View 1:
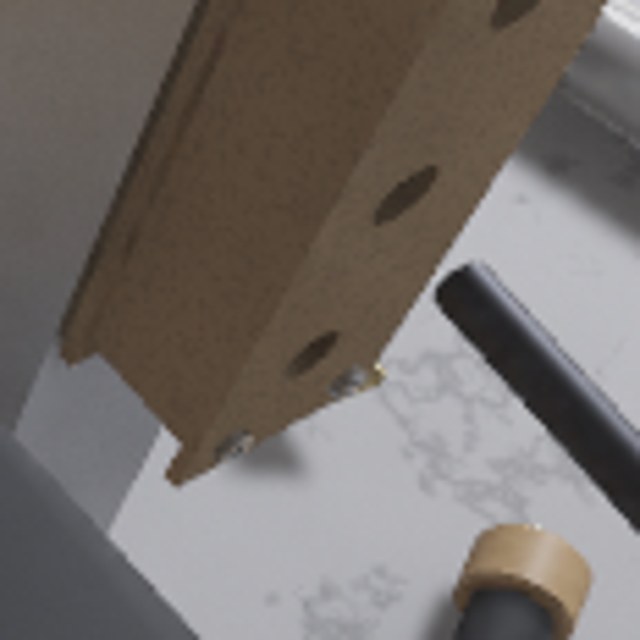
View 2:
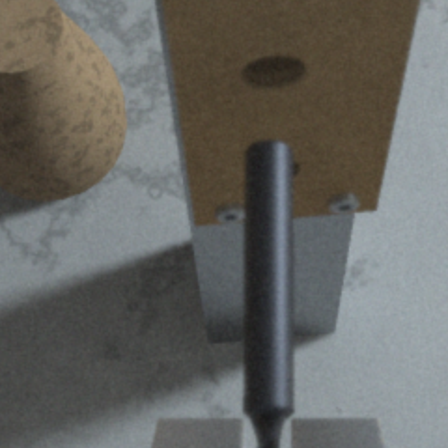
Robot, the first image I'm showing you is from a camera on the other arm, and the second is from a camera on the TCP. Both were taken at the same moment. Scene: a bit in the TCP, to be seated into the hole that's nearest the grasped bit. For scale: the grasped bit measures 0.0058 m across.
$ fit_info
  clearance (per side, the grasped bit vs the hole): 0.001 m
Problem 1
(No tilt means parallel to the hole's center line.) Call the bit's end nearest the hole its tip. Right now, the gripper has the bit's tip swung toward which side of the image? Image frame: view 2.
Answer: Right
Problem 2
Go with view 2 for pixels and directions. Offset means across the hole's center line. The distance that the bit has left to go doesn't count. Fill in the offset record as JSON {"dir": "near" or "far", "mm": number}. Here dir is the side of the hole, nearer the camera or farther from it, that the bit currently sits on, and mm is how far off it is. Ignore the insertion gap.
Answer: {"dir": "far", "mm": 1.9}
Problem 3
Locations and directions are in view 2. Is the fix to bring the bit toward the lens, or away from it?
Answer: Toward the lens, 1.9 mm.
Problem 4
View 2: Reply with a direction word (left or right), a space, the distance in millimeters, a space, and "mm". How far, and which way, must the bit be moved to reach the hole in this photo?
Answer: right 1.5 mm
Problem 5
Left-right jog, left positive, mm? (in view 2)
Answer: -1.5 mm
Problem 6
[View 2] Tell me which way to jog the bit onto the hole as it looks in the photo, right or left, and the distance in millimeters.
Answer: Right, 1.5 millimeters
